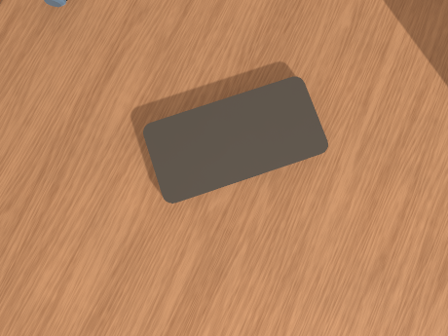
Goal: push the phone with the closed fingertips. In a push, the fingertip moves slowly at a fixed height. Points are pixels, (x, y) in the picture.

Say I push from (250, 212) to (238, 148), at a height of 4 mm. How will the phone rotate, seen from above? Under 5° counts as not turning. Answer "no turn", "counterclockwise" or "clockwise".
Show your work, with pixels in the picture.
In the picture, it goes mostly up.
The center of mass is at (234, 138).
The push's line passes through the center of mass.
Pushing up, through the center of mass, slides it with almost no turn.
Answer: no turn
